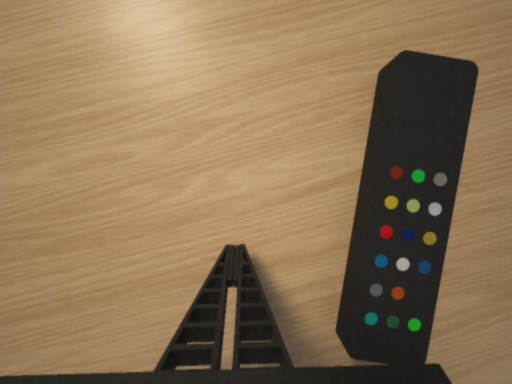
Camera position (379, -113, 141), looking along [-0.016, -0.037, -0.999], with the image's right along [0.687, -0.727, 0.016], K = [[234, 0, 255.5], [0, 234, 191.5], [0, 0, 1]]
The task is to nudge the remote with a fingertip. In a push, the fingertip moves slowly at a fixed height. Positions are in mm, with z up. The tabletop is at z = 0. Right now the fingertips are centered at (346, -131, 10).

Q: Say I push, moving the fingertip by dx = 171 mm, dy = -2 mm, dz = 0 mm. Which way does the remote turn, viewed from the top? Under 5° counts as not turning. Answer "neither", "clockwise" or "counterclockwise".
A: clockwise
